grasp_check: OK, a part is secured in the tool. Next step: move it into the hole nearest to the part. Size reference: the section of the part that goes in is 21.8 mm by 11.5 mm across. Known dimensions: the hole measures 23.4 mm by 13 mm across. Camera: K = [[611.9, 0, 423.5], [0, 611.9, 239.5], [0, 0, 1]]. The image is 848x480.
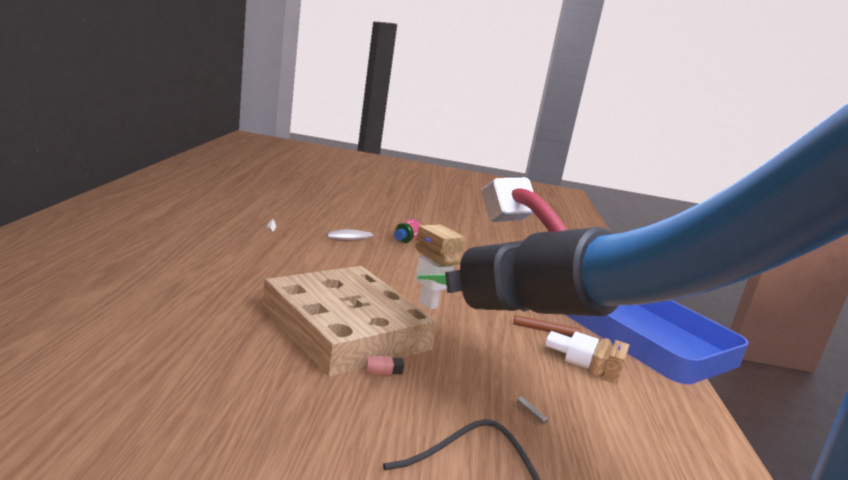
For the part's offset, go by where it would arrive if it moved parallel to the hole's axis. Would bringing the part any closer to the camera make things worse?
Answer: No
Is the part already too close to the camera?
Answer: No
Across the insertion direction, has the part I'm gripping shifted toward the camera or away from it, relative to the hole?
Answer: It has shifted away from the camera.
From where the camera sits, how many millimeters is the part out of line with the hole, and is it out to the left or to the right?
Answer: 10 mm, to the right
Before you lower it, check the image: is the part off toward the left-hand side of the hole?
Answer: No
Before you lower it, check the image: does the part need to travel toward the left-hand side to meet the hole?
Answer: Yes
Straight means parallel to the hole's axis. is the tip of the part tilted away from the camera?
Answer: no
